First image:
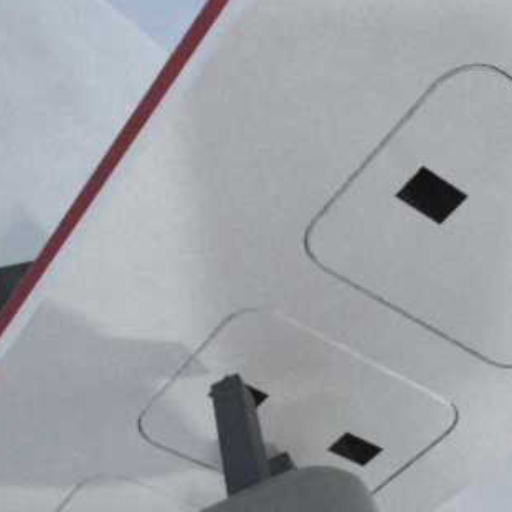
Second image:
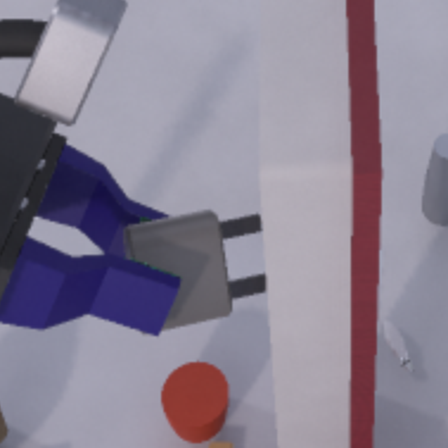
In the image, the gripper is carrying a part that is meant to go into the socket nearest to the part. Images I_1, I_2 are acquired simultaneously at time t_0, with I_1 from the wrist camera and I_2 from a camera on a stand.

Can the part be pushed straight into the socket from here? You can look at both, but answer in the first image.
No. Swing the part's back end 14° to the left and 4° toward the viewer, pivoting on its tip. Turn it 36° anticlockwise, as seen from its back end. Shift the part 6 mm to the right and 2 mm away from the viewer. Then push it straight in.
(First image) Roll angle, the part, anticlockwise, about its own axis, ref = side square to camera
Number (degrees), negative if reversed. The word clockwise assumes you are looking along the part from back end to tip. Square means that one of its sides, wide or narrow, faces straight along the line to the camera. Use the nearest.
12
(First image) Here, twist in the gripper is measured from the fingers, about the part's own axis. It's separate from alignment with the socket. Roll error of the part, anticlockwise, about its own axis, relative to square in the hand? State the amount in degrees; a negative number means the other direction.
18
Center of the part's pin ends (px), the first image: (258, 429)
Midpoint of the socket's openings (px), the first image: (298, 423)
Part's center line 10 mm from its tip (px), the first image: (273, 500)
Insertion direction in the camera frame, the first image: [-0.03, -0.43, 0.90]
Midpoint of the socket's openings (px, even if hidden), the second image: (271, 264)
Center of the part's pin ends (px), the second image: (265, 251)
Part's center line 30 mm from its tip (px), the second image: (185, 269)
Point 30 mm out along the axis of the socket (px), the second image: (189, 268)
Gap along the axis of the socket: 2 mm
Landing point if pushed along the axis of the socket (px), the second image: (271, 251)
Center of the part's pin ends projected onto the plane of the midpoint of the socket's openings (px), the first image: (258, 414)
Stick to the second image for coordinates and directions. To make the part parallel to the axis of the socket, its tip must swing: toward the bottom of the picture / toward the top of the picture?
Down
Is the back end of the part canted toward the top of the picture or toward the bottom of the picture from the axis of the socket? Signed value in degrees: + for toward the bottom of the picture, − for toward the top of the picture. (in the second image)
9
